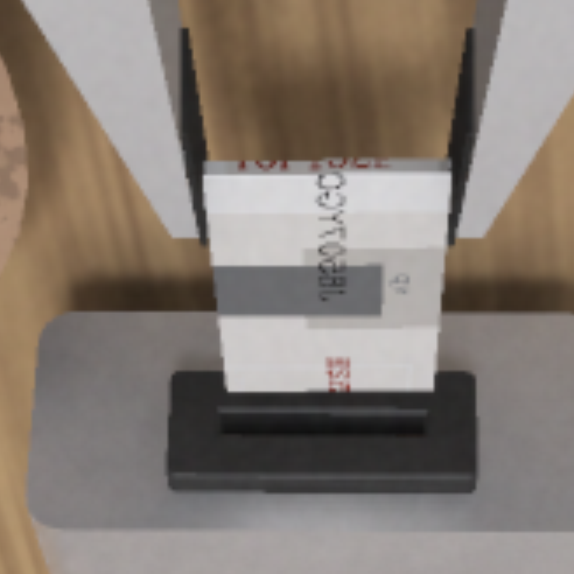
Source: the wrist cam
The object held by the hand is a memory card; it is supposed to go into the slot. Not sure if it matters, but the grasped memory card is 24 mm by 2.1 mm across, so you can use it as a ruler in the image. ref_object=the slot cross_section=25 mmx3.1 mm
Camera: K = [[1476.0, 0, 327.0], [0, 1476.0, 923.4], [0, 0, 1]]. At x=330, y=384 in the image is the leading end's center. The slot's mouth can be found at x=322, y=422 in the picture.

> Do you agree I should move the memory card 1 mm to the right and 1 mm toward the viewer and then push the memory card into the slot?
Not yet. That move goes the wrong way. Move the memory card 1 mm to the left and 1 mm toward the viewer. Then push it straight in.
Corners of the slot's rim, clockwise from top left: x=219, y=410, x=426, y=411, x=426, y=433, x=218, y=432
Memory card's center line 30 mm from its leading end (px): x=327, y=183
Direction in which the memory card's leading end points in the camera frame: [0.01, 0.30, 0.95]
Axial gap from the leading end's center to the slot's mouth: 6 mm
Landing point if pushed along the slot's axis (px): x=330, y=418
